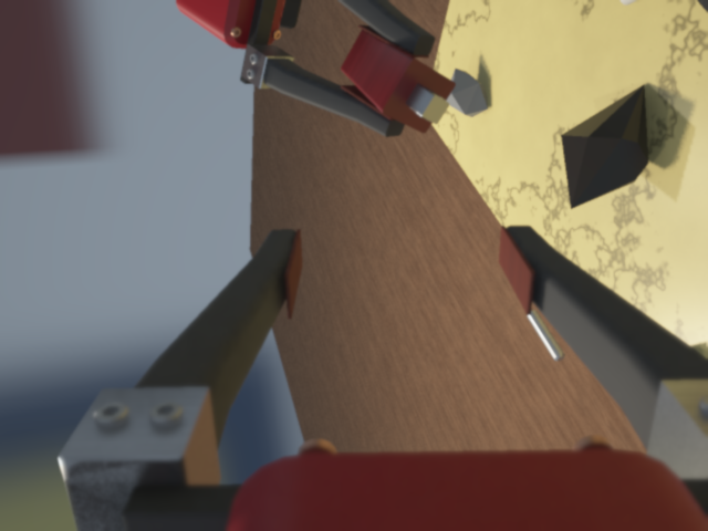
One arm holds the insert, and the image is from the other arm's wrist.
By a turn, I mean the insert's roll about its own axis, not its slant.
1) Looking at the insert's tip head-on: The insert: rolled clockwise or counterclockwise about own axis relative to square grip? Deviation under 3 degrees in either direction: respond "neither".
clockwise

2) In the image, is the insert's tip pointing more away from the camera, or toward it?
toward

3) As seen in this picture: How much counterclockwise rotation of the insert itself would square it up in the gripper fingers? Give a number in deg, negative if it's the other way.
16

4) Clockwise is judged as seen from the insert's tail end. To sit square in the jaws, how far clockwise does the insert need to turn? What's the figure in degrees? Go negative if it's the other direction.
16
